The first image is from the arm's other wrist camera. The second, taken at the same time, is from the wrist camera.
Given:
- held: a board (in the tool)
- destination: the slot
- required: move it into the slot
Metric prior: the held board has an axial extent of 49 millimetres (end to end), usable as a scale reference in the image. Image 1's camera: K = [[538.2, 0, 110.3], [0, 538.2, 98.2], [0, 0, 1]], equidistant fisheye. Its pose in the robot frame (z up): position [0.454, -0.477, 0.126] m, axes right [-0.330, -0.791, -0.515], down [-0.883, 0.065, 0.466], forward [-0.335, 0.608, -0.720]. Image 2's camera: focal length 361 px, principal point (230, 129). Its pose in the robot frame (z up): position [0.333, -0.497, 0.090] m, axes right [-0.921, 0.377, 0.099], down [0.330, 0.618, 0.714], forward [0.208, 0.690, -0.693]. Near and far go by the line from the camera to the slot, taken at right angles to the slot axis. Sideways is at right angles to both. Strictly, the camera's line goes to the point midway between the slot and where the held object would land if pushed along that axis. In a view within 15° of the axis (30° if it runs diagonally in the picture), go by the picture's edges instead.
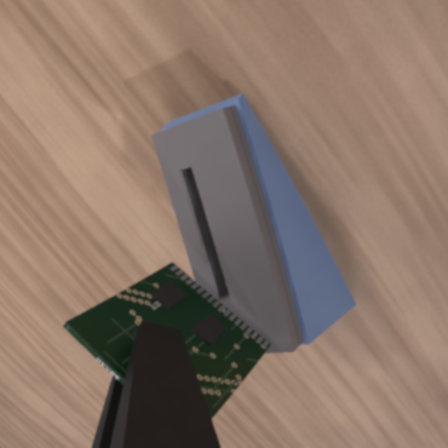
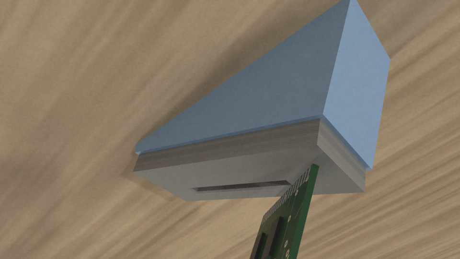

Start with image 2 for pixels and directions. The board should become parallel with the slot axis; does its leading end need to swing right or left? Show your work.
Leading end at (287, 193)
10 mm back along its center line: (277, 226)
If it were straight, that would be at (281, 229)
The difference has a component of 4.8 px left
At about 3.87 px/mm, that's 4.8 / 3.87 = 1.2 mm
Its rear end leans asin(1.2 / 10) = 7° that way, so its leading end points right
Answer: left

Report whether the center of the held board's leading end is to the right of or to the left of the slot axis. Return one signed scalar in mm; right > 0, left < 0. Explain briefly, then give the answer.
Leading end at (287, 193), slot at (235, 187)
Gap along the axis ≈ 3.4 mm
Pushed straight in, it lands at (289, 182)
Its miss has a component of 51.3 px right
Scale that way ≈ 3.36 px/mm
Offset = 51.3 / 3.36 = 15.3 mm
Answer: 15.3

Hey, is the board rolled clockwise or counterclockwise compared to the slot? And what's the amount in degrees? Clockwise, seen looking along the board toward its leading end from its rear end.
38° counterclockwise

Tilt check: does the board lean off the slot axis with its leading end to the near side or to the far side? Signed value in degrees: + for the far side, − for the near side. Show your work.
Leading end at (287, 193)
10 mm back along its center line: (277, 226)
If it were straight, that would be at (281, 229)
The difference has a component of 1.4 px to the near side
At about 1.05 px/mm, that's 1.4 / 1.05 = 1.3 mm
Its rear end leans asin(1.3 / 10) = 7° that way, so its leading end points to the far side
Answer: 7

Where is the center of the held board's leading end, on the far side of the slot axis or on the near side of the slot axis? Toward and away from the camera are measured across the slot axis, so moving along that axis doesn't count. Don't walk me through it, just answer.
near side

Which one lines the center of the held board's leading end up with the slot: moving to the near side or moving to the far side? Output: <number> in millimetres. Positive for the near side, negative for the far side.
-13.4
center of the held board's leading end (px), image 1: (220, 304)
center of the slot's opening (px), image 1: (205, 234)
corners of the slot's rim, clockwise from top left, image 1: (180, 170), (190, 167), (228, 297), (218, 298)
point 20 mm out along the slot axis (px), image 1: (161, 256)
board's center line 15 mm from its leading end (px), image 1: (197, 324)
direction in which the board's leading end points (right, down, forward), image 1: [0.56, -0.02, 0.83]
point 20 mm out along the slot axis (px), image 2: (220, 251)
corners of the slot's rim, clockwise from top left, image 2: (189, 188), (285, 181), (291, 186), (196, 192)
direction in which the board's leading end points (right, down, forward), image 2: [0.34, -0.75, 0.57]
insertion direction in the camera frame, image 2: [0.22, -0.85, 0.48]
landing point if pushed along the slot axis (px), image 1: (226, 300)

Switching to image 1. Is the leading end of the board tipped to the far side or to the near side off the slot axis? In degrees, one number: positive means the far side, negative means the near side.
10

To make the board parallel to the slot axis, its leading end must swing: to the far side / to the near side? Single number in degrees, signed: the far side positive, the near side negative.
-10
